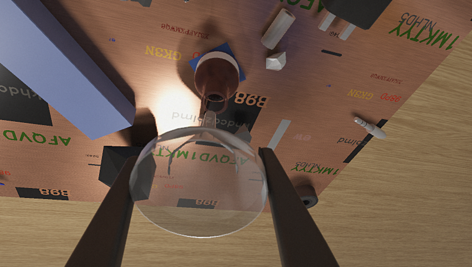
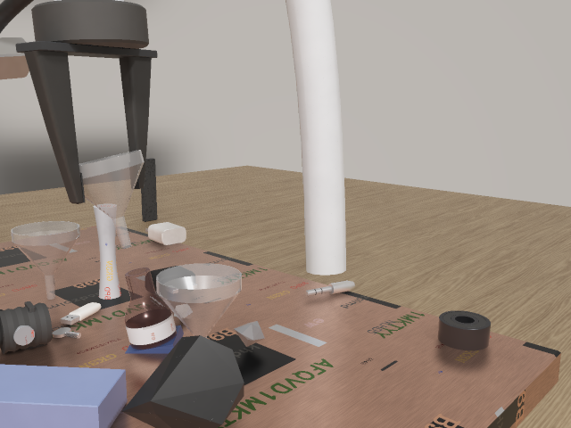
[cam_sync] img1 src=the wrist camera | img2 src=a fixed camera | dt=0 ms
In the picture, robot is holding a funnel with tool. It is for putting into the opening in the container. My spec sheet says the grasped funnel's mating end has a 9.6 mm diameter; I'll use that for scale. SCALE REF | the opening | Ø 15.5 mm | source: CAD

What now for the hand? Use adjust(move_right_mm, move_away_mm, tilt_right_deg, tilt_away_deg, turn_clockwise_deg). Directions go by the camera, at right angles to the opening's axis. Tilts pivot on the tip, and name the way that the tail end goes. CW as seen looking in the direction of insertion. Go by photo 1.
adjust(2.1, 2.6, 1, 2, 0)
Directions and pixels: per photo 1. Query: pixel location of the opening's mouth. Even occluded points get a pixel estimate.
(214, 103)
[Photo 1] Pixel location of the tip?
(210, 115)
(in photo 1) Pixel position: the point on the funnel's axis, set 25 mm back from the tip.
(207, 135)
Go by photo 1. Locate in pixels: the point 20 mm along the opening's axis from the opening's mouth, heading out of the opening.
(213, 117)
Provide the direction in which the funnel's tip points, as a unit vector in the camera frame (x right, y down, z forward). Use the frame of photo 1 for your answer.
[-0.01, -0.55, 0.83]
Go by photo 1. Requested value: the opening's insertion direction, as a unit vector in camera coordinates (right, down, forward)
[-0.01, -0.59, 0.81]
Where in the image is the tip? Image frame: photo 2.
(126, 247)
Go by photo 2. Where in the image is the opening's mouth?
(137, 271)
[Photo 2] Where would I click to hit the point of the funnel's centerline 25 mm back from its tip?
(118, 218)
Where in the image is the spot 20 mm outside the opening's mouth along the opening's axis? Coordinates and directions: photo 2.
(131, 248)
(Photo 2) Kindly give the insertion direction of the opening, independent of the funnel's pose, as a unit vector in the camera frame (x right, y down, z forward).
[0.18, 0.96, 0.20]
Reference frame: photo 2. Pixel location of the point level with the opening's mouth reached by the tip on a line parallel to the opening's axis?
(133, 272)
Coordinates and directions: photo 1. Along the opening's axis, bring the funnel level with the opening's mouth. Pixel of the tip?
(212, 99)
